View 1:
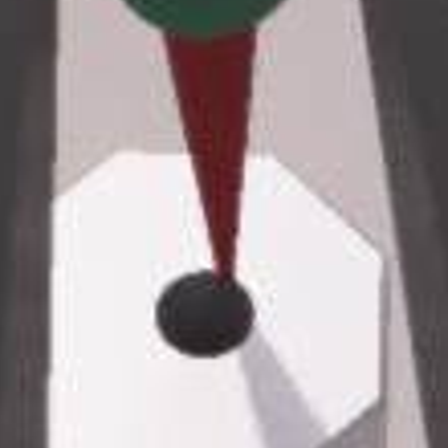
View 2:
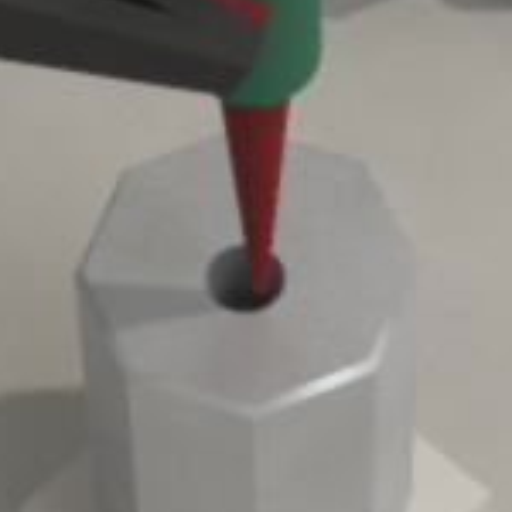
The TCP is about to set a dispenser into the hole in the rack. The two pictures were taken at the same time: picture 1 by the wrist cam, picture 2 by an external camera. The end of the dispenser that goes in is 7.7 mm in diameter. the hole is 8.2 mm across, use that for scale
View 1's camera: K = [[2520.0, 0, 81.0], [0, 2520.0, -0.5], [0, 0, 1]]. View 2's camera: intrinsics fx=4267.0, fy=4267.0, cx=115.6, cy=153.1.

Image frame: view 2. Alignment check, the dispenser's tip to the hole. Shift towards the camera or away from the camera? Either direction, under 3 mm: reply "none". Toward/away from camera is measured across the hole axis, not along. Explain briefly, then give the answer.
View 2: leading end at (259, 286), hole at (245, 278)
View 1: leading end at (225, 277), hole at (204, 313)
Let g be the gap along the axis, d the offset away from view 2's camera, and s the offset to the right in view 2
s ≈ 1.4 mm
In view 2 it looks -0.9 mm out along the axis: 0.53 g + 0.85 d = -0.9
In view 1 it looks 2.7 mm out along the axis: 0.49 g - 0.22 d + 0.84 s = 2.7
Solving: g = 2.1 mm, d = -2.3 mm
Answer: none
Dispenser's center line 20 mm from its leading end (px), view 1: (216, 140)
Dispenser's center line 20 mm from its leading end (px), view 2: (256, 178)
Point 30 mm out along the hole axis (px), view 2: (240, 113)
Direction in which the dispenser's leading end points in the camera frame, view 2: [0.04, 0.55, 0.83]
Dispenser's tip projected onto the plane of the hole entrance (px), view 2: (259, 297)
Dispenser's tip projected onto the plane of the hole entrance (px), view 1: (226, 290)

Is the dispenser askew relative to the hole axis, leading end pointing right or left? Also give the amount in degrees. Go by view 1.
0 degrees
